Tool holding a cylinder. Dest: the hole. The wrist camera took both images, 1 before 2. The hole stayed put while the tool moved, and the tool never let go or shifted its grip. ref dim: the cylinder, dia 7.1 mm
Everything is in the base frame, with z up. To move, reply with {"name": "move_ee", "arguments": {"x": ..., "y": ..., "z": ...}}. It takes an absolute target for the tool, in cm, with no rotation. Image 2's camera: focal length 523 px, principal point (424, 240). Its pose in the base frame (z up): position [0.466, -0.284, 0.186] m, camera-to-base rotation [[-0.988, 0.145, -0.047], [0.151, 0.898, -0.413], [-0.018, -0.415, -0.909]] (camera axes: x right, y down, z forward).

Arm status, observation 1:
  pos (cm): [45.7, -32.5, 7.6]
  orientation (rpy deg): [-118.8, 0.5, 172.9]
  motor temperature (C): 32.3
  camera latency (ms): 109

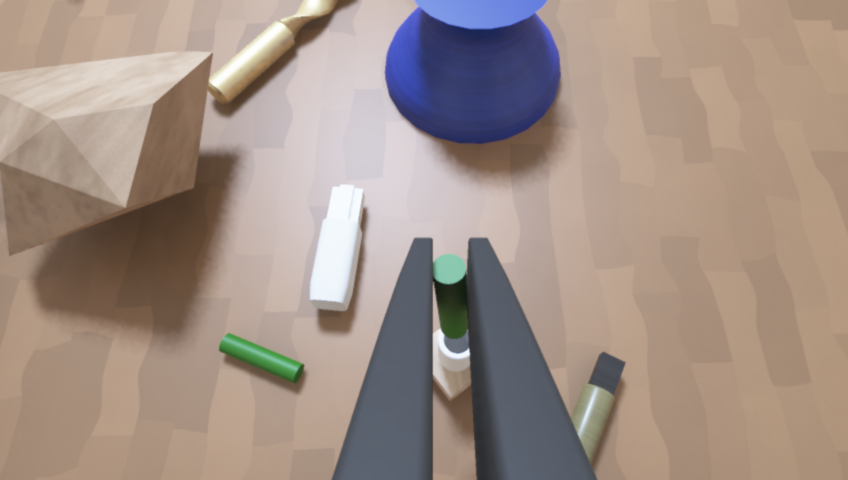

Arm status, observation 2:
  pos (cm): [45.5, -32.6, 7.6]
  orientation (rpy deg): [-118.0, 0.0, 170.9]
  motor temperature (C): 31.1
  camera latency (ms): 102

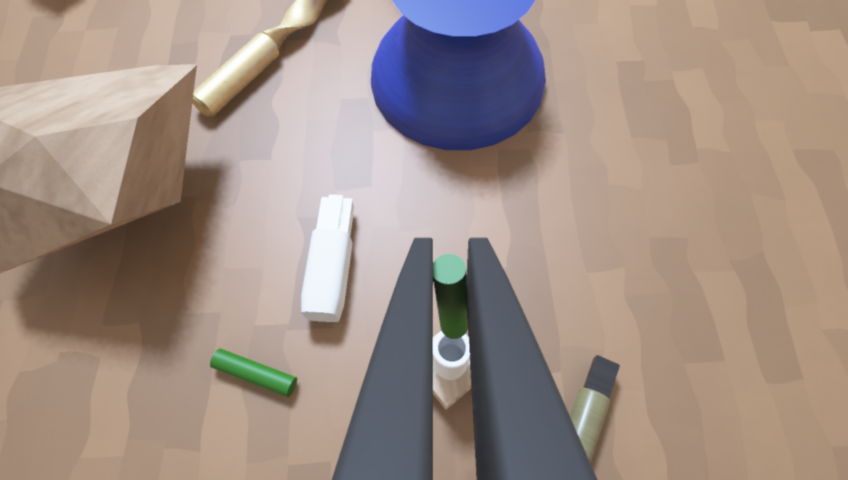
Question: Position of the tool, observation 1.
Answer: [45.7, -32.5, 7.6]
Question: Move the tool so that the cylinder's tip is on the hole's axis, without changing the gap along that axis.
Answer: {"name": "move_ee", "arguments": {"x": 45.5, "y": -32.6, "z": 7.6}}
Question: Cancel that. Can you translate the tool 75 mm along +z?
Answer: {"name": "move_ee", "arguments": {"x": 45.5, "y": -32.6, "z": 15.1}}
